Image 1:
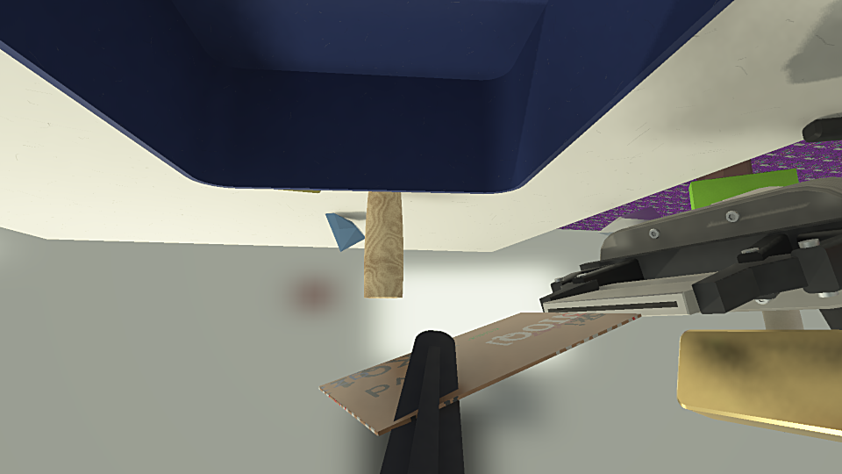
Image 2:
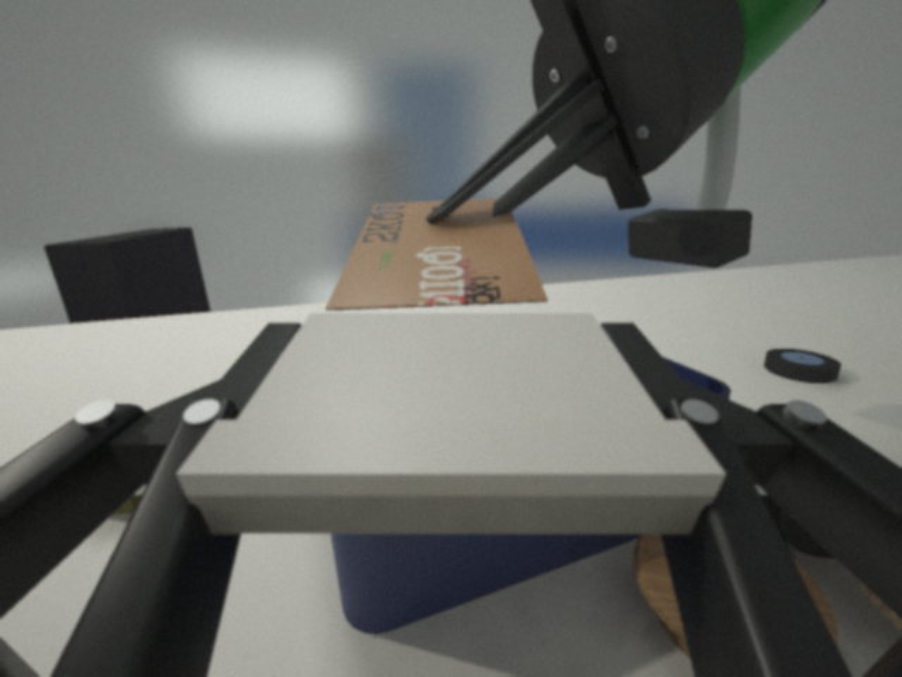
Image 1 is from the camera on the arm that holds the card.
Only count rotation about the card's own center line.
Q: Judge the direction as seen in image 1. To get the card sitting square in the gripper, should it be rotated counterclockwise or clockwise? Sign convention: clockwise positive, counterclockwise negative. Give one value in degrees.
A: 30

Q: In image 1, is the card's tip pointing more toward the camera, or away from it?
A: Away
